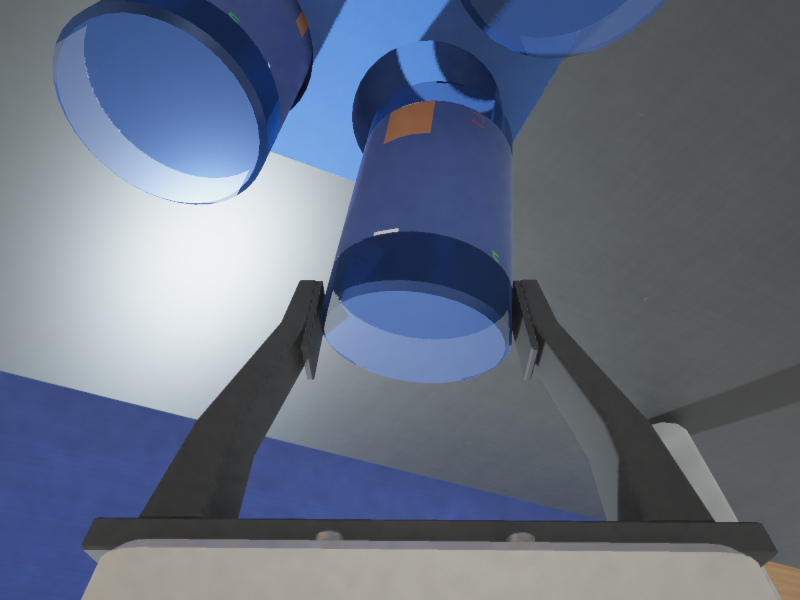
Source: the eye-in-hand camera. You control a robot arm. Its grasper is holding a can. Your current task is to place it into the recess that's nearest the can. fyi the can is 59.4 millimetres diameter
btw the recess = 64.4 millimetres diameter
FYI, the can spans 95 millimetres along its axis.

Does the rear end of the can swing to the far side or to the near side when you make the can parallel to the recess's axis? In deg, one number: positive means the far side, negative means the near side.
-10

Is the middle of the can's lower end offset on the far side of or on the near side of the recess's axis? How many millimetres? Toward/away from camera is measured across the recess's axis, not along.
4.5 mm to the far side

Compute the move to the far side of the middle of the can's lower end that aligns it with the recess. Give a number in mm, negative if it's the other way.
-4.5

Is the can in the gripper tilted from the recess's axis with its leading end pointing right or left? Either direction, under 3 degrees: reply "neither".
right

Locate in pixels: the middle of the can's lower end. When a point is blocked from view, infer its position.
[439, 145]

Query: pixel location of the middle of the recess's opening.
[426, 122]

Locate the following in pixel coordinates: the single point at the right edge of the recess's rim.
[502, 119]

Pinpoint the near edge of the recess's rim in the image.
[424, 40]

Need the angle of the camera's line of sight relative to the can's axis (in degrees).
38

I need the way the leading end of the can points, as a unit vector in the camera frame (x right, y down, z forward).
[0.13, -0.83, 0.55]

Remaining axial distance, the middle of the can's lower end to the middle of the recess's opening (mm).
12.2 mm

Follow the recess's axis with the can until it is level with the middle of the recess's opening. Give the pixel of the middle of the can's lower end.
[439, 132]

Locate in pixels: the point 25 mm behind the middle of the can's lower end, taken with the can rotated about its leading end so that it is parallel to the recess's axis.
[441, 177]
